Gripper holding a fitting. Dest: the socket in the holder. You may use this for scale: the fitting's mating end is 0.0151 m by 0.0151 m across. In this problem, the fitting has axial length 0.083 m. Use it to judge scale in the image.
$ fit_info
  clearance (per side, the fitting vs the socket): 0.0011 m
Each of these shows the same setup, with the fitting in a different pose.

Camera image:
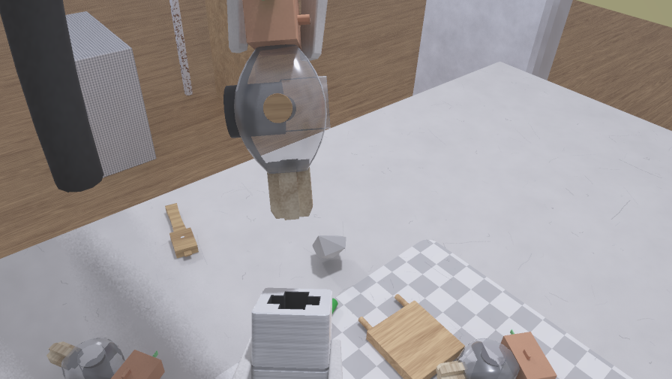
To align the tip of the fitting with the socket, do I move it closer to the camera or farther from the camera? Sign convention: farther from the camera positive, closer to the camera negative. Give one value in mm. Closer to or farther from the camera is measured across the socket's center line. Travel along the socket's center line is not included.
-14.6
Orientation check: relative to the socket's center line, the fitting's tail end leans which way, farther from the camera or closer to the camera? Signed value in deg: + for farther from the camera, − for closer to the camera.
-2
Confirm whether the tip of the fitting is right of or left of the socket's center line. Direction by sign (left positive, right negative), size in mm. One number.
0.8
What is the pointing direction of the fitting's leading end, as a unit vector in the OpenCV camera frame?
[0.08, 0.98, 0.16]

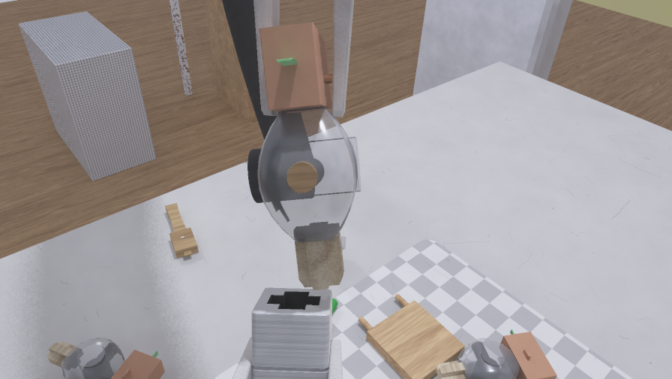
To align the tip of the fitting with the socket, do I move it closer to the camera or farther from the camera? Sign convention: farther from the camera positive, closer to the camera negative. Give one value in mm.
-0.2
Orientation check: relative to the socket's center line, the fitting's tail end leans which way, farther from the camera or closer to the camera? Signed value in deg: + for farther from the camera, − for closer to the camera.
1
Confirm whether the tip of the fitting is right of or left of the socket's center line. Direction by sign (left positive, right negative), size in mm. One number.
-9.7
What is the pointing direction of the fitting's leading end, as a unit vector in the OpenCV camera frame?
[0.10, 0.99, 0.12]

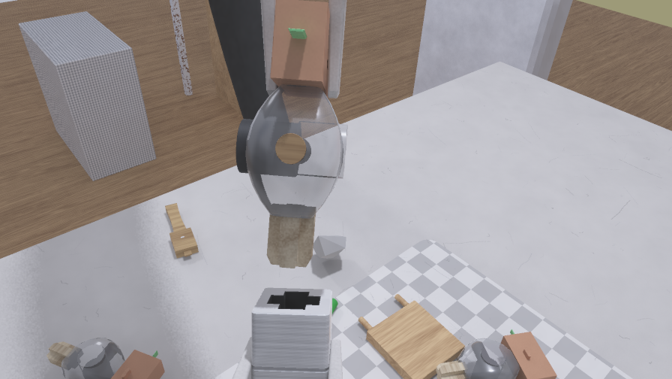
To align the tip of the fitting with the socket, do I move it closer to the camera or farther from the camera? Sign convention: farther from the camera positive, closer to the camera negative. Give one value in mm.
-1.2
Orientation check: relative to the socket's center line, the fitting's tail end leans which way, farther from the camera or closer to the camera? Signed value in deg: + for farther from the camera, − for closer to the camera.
4
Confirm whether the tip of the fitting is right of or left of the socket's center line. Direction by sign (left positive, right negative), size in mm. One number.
1.9
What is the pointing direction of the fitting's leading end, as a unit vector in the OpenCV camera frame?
[-0.08, 1.00, 0.05]

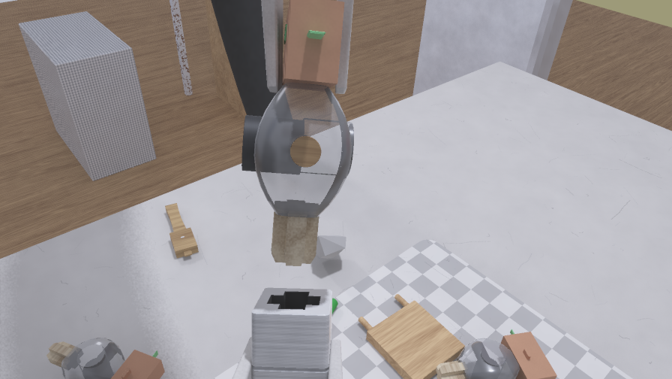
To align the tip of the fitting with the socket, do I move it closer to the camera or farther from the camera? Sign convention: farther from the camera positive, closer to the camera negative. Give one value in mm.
-2.3
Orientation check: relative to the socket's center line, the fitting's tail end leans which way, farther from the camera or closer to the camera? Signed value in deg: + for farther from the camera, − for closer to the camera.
0
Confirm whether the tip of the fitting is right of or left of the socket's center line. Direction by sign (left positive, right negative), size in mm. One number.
0.8
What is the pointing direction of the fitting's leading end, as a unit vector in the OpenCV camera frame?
[-0.09, 0.99, 0.12]

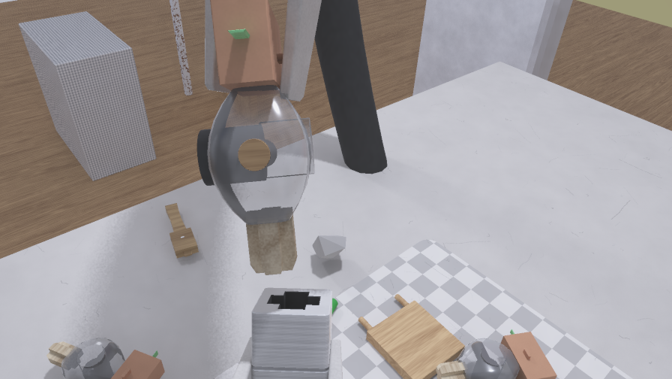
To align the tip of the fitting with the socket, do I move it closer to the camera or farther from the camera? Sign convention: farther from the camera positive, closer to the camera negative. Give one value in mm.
2.9
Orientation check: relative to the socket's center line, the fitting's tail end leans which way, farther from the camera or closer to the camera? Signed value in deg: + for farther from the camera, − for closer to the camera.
2
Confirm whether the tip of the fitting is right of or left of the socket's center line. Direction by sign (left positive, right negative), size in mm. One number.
6.6
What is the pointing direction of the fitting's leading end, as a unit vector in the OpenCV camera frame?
[0.09, 0.99, 0.10]

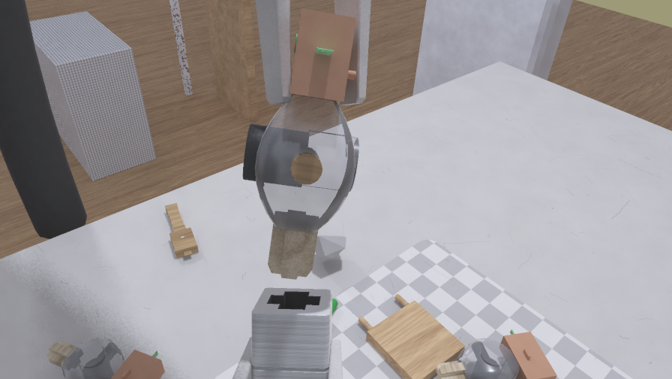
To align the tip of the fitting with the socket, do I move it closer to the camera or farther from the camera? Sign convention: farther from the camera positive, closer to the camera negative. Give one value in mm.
-0.7
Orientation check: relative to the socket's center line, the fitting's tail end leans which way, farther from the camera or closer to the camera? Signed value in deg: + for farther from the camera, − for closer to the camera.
-3
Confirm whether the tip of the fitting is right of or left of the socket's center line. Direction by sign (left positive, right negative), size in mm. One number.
2.0
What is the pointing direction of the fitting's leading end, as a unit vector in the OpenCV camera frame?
[-0.15, 0.97, 0.17]

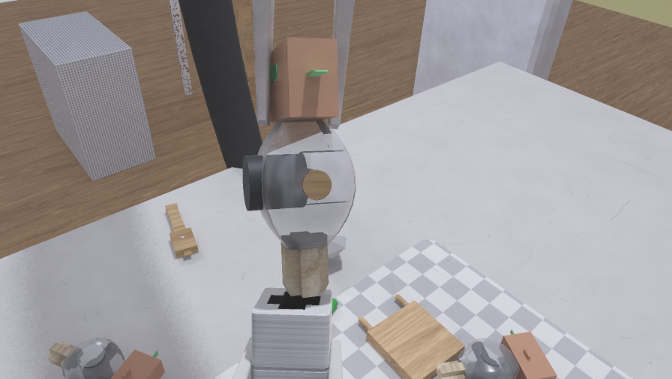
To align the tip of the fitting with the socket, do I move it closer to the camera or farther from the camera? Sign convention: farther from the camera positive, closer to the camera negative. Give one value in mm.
-2.9
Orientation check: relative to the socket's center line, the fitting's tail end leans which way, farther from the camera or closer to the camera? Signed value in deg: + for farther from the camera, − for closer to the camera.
2
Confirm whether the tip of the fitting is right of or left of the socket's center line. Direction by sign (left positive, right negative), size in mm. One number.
-3.9
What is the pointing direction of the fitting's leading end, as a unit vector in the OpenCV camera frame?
[0.03, 1.00, 0.09]

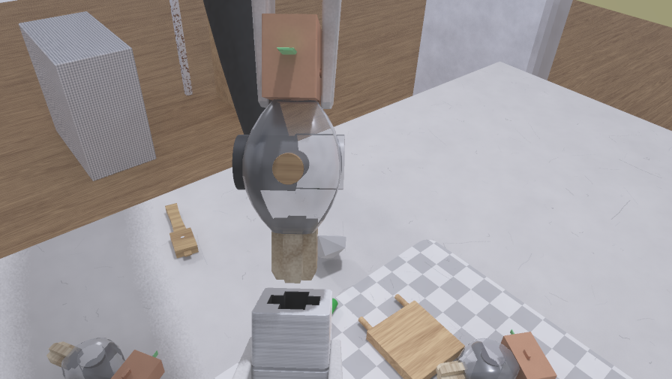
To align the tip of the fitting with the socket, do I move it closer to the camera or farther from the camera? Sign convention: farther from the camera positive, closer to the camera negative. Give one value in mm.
0.0
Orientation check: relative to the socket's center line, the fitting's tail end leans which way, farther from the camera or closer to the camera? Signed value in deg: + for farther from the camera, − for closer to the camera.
0
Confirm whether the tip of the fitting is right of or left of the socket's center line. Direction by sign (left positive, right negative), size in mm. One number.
0.0
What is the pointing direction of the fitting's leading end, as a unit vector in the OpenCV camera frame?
[-0.02, 0.99, 0.12]
